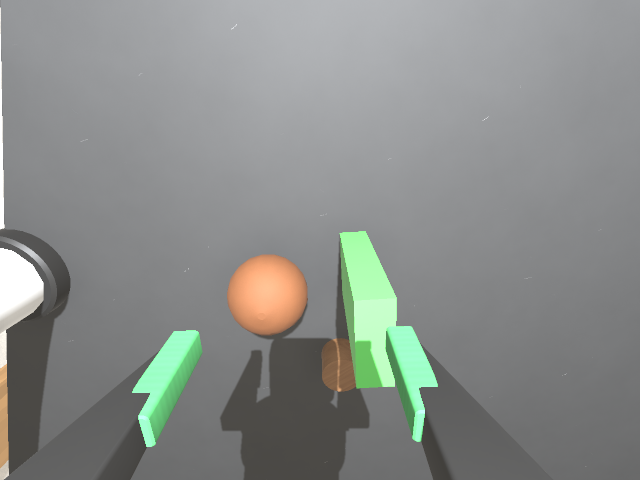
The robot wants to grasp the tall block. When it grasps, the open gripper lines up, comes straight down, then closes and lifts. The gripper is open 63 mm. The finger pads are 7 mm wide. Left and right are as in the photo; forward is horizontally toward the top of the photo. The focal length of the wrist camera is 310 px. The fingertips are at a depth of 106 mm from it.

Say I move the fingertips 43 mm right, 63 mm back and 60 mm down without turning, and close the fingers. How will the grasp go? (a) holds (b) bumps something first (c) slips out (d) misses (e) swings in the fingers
d

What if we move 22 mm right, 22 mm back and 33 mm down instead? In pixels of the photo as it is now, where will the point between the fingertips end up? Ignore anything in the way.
(346, 335)

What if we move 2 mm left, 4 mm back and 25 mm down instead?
(292, 310)

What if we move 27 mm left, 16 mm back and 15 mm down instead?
(230, 351)

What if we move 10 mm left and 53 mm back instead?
(272, 451)
